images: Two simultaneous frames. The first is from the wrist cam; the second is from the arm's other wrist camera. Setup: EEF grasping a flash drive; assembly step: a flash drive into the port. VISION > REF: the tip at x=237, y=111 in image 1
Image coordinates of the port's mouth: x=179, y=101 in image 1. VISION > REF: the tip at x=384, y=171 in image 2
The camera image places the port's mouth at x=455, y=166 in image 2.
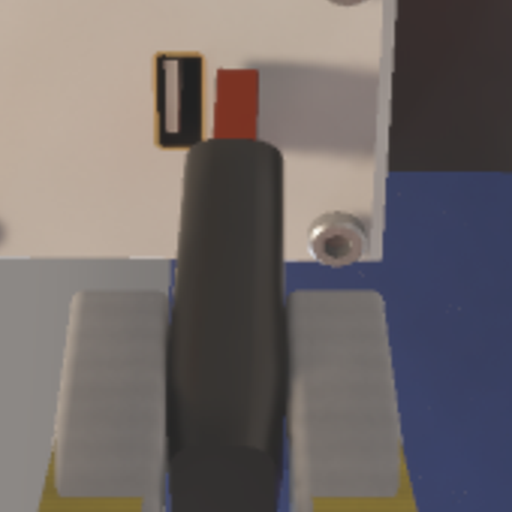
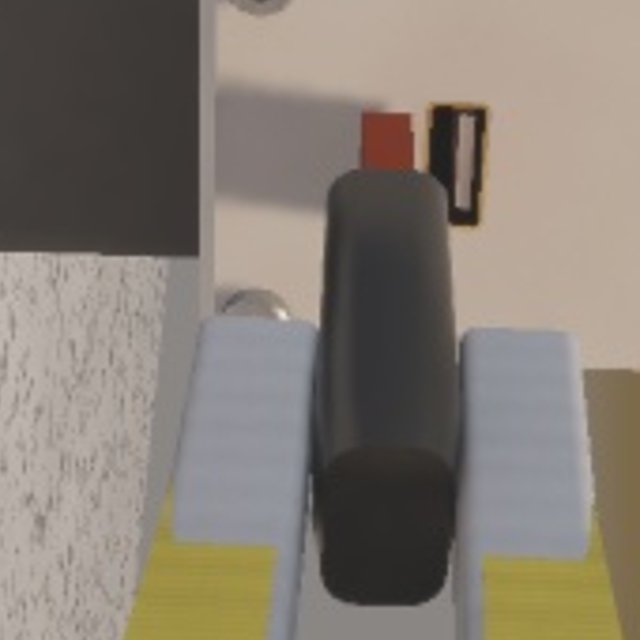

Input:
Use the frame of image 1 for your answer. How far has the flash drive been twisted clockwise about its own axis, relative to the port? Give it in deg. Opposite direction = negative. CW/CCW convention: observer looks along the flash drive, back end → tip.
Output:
0.0
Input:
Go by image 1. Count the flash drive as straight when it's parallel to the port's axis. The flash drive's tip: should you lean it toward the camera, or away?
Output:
away
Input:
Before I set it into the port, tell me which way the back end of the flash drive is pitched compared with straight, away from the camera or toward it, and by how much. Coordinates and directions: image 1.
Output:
Away from the camera by 2.5°
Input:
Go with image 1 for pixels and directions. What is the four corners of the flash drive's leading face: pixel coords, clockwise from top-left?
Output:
x=216, y=66, x=258, y=67, x=257, y=153, x=217, y=153
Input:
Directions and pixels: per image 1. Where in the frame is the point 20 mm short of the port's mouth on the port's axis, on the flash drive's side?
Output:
x=170, y=233
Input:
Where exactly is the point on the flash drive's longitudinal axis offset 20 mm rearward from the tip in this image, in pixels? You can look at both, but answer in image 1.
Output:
x=232, y=252
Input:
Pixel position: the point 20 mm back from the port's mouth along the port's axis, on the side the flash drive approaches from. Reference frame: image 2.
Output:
x=460, y=302
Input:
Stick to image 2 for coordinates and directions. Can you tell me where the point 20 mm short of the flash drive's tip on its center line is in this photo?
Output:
x=385, y=300
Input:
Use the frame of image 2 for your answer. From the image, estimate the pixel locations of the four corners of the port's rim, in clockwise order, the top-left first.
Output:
x=431, y=105, x=486, y=107, x=478, y=226, x=425, y=224
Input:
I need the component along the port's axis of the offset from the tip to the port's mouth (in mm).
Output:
1 mm
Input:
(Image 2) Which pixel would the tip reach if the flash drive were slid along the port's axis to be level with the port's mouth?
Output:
x=384, y=163
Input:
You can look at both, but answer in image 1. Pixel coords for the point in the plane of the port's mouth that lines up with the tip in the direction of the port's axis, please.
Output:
x=237, y=102
